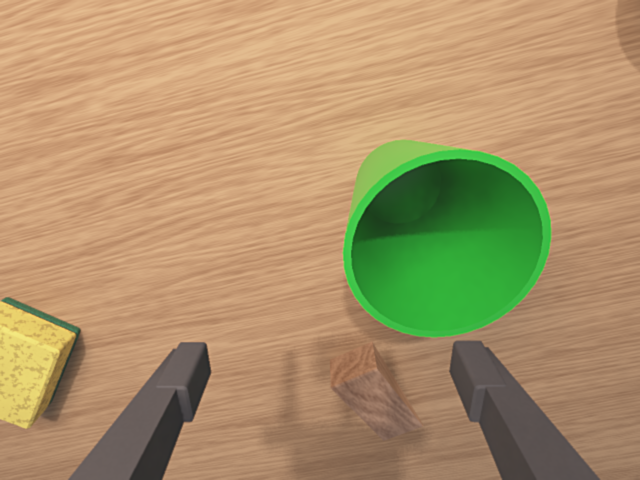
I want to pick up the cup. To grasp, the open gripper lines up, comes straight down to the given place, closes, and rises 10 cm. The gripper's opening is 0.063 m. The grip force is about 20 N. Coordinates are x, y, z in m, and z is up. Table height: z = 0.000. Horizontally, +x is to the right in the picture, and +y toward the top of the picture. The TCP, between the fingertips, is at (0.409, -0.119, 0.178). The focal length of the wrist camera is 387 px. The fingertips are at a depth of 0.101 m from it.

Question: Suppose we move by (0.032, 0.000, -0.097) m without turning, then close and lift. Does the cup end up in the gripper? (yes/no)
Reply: yes

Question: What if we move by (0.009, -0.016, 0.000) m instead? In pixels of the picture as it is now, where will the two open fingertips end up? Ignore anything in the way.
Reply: (249, 404) and (477, 404)

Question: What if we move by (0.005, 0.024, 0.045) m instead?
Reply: (133, 444) and (622, 444)

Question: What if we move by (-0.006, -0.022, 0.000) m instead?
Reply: (196, 418) and (418, 418)

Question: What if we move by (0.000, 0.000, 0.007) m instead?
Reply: (202, 375) and (458, 374)

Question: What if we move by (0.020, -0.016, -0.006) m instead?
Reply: (291, 389) and (507, 388)

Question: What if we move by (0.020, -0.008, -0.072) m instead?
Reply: (302, 263) and (445, 261)

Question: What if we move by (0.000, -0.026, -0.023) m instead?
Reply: (237, 372) and (420, 371)
